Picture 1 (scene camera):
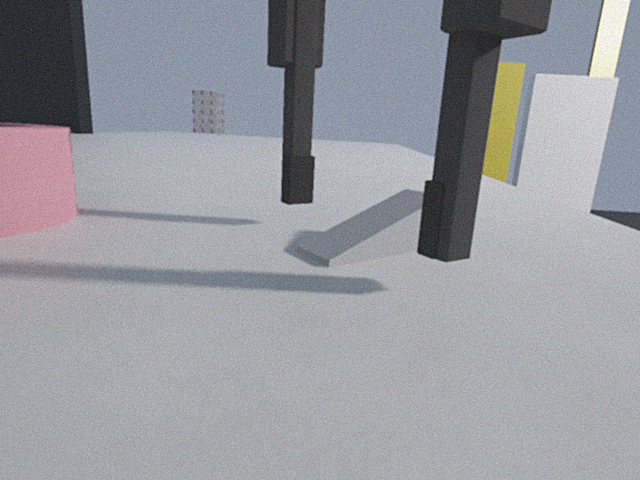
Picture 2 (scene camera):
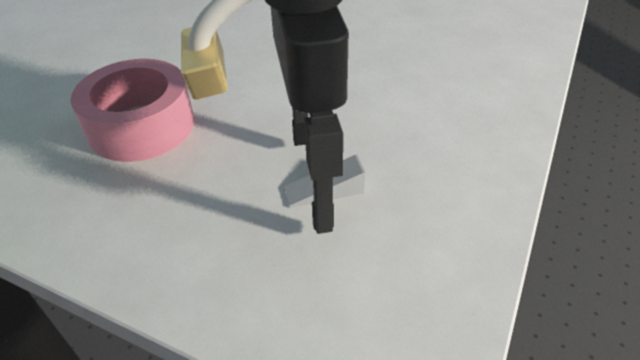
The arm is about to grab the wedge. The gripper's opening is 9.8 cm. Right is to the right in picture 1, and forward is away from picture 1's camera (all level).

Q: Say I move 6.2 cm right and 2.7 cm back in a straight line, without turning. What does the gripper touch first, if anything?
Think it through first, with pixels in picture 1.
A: Path of the gripper's tip: [353, 222] to [510, 245]
Height above the table: 1.3 cm to 1.3 cm
After 4.6 cm, a finger hits the wedge at [390, 212].
Answer: The wedge
